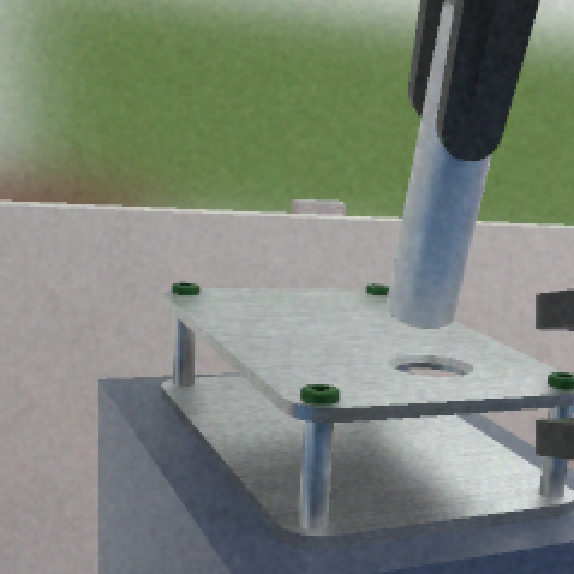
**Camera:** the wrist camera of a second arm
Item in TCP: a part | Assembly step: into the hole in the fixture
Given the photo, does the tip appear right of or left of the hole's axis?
left
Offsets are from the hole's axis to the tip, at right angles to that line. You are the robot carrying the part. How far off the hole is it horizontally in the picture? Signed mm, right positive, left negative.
-3 mm
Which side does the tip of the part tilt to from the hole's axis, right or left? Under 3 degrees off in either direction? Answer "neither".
left
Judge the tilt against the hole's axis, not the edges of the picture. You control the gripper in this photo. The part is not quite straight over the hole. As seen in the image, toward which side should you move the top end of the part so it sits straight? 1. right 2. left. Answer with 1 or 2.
2
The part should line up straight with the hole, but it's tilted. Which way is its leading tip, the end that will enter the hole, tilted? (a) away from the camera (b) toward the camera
a
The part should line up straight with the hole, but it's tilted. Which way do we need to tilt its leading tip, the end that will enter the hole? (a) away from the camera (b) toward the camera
b
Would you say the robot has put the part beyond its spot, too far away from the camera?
No
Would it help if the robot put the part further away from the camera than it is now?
Yes
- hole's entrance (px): (431, 365)
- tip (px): (419, 313)
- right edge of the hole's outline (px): (466, 368)
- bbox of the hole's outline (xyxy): [395, 356, 466, 374]
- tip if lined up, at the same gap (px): (435, 308)
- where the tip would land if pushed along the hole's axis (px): (415, 371)
